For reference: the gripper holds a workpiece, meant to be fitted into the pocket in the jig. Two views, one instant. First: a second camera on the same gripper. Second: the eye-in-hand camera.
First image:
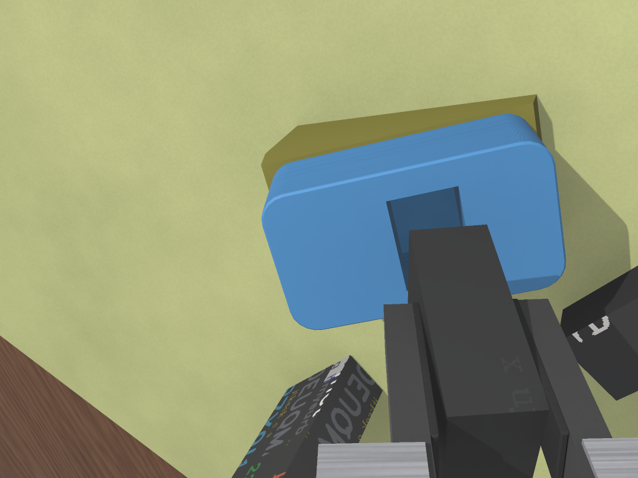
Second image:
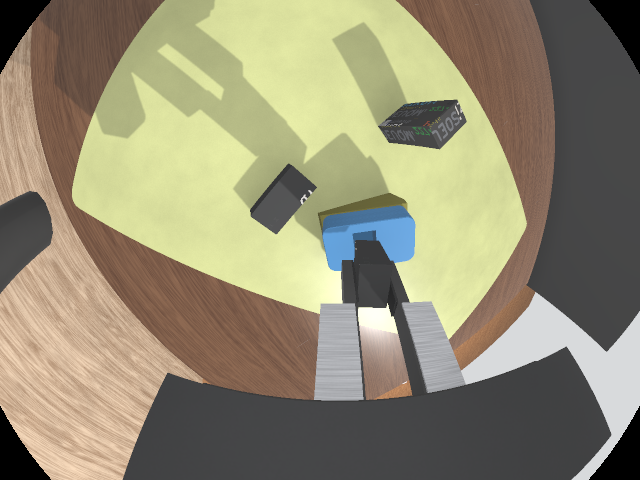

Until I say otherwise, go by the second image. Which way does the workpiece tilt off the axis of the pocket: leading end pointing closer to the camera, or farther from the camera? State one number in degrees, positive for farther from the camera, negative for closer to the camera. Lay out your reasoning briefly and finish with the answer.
If it were straight, the workpiece would be seen about 35° from end-on
It's seen about 20° from end-on
Its back end leans 35 - 20 = 15° closer to the camera, so its leading end points farther from the camera
=> 15

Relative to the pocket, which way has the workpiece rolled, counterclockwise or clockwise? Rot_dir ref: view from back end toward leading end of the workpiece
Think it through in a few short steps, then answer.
Across its leading end, its midline runs from [354, 256] to [377, 257]
Matched to the pocket, that would run from [354, 258] to [377, 255]
So it's rolled about 10° clockwise
=> Clockwise
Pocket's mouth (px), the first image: [431, 240]
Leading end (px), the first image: [445, 268]
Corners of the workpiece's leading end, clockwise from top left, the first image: [408, 229], [486, 223], [477, 304], [407, 309]
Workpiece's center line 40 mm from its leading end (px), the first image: [484, 424]
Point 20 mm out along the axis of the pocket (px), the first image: [440, 282]
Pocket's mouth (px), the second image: [365, 246]
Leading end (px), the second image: [366, 257]
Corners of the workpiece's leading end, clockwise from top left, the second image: [355, 239], [379, 240], [375, 273], [353, 273]
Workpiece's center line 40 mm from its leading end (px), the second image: [372, 282]
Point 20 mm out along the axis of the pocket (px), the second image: [369, 262]
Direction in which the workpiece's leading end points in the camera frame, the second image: [0.11, -0.25, 0.96]
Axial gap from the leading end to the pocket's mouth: 14.2 mm
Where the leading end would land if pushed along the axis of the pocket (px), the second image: [363, 246]
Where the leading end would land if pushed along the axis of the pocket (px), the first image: [438, 240]
